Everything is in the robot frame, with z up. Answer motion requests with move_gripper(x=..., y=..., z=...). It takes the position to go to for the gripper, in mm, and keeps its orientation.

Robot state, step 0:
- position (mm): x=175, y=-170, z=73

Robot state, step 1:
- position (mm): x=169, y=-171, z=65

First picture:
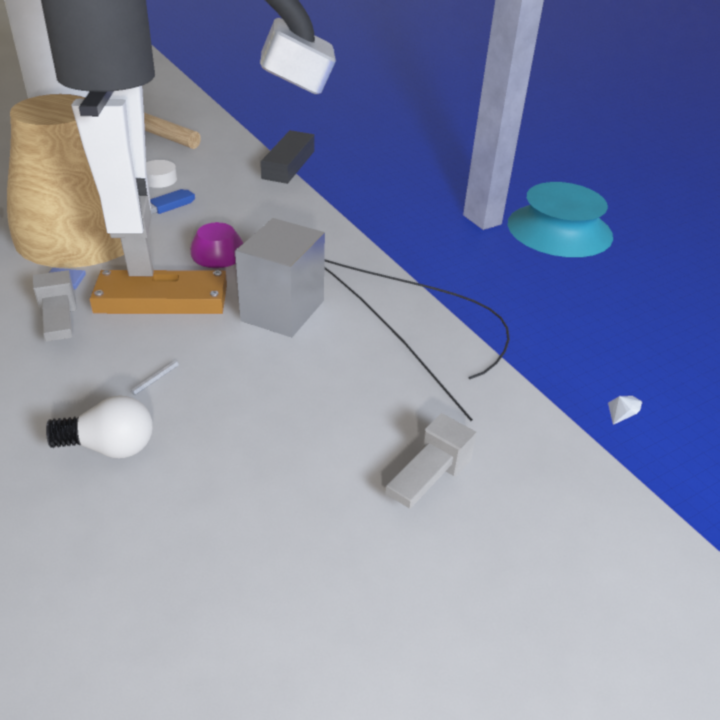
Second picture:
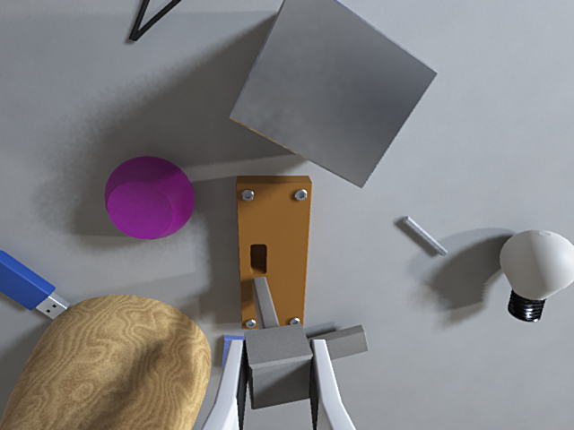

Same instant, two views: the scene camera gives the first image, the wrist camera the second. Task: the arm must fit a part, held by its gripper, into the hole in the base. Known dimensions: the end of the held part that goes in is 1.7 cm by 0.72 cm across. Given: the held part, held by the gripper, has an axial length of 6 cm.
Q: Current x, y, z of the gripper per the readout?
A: x=169, y=-171, z=65
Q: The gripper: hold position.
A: move_gripper(x=169, y=-171, z=65)
